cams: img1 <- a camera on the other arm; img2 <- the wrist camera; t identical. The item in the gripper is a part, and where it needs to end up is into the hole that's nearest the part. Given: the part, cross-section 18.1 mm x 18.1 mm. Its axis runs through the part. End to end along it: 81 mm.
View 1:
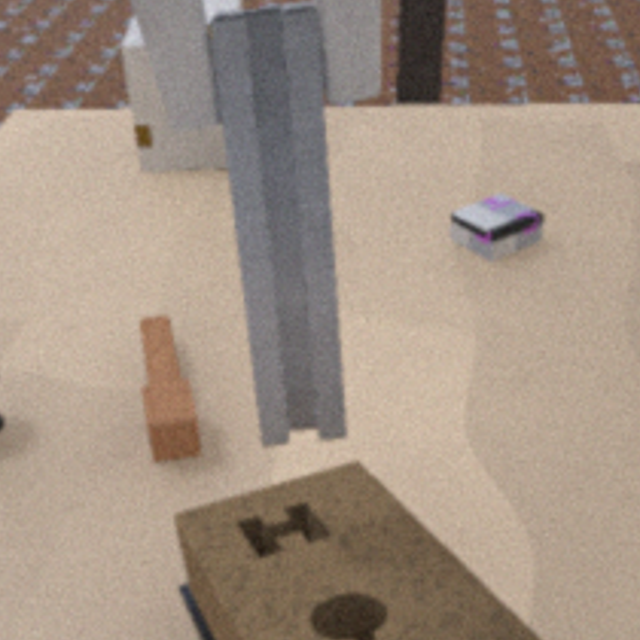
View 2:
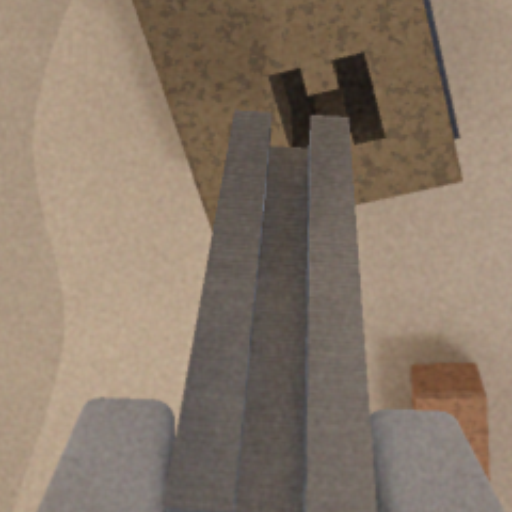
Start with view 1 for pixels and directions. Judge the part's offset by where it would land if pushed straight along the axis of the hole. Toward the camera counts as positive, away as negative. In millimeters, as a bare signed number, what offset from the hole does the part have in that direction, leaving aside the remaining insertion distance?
2.6

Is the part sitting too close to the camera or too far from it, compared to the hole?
Too close

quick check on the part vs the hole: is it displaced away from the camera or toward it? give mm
toward the camera, 2.6 mm

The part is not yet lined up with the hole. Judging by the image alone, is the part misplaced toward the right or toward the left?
Toward the right

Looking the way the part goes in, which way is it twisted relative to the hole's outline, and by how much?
Clockwise, 18°

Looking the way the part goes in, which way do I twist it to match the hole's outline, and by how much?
Counterclockwise, 18°

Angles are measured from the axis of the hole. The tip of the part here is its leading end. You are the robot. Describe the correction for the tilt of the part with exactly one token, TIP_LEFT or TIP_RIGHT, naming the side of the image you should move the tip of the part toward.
TIP_RIGHT
